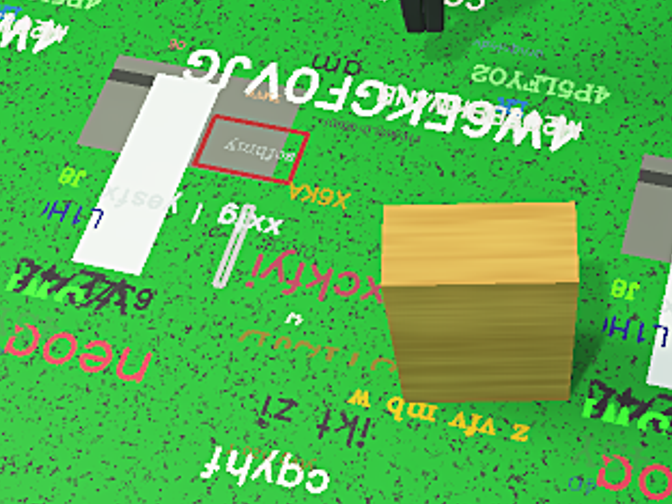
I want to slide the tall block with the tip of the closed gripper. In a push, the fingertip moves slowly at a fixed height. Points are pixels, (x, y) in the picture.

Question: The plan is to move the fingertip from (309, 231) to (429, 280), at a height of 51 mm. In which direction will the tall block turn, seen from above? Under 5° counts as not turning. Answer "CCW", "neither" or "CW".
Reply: neither
